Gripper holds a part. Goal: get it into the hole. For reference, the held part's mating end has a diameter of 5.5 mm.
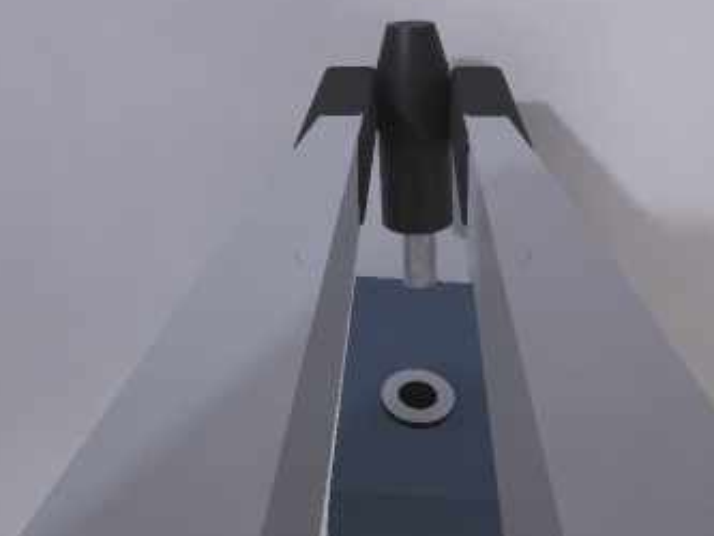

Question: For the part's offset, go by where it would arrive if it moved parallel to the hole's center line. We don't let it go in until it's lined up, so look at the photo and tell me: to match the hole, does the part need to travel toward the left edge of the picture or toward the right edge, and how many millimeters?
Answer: Toward the right edge, 1 mm

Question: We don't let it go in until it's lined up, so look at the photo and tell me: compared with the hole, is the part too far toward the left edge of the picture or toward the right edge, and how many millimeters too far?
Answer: Toward the left edge, 1 mm

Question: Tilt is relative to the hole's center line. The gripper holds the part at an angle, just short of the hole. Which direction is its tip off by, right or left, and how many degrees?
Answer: Right, 6.8 degrees

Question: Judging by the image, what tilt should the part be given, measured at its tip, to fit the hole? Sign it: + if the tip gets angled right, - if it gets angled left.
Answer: -6.8°

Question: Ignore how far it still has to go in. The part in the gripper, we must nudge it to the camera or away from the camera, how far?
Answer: To the camera, 9 mm.

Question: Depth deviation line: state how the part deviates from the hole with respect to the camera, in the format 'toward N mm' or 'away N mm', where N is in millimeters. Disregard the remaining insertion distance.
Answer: away 9 mm

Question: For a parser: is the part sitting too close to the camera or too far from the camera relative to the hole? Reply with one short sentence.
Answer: It is too far from the camera.

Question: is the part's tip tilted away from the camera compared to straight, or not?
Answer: no
